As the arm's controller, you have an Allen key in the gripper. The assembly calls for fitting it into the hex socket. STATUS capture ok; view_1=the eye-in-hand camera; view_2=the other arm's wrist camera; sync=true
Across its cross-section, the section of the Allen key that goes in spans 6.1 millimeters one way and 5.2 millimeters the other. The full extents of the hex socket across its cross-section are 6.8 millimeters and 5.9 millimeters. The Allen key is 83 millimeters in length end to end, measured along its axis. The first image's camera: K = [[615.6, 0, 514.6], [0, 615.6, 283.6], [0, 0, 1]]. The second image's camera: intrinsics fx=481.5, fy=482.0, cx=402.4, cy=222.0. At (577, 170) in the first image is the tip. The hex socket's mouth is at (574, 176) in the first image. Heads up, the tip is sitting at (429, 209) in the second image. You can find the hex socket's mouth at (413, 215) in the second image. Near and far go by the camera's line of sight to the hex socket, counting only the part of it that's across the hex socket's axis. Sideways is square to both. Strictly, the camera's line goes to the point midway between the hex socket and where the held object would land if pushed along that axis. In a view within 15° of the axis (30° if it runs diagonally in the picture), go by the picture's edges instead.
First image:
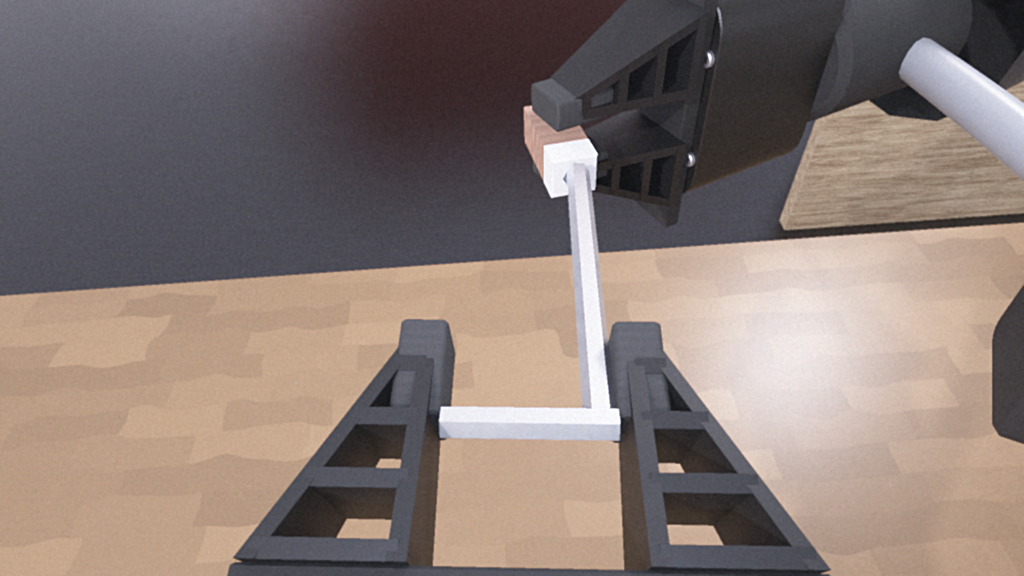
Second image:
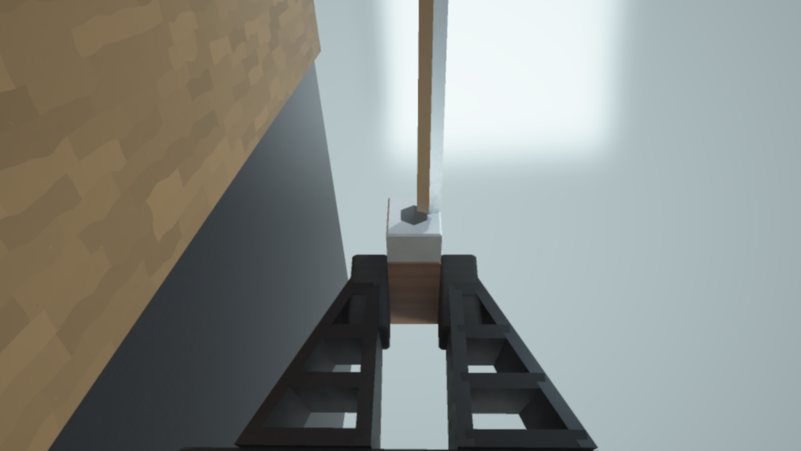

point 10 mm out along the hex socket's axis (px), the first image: (585, 197)
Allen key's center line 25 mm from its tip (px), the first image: (583, 228)
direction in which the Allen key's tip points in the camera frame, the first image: [0.02, -0.69, 0.72]
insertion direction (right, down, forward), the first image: [-0.23, -0.67, 0.70]
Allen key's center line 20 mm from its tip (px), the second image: (430, 118)
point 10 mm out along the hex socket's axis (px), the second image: (413, 178)
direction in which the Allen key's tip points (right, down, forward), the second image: [0.01, 0.89, 0.46]
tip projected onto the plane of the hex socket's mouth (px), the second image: (428, 215)
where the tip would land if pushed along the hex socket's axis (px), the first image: (575, 166)
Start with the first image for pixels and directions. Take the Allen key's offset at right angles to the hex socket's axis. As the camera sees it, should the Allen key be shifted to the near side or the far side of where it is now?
the far side
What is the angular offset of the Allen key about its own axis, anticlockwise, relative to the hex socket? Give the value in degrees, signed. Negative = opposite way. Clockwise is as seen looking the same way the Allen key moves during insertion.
-2
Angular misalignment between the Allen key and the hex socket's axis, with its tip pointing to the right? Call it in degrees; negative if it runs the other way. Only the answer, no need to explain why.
+13
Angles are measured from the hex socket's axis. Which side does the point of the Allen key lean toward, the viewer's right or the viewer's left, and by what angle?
The viewer's right, 13°
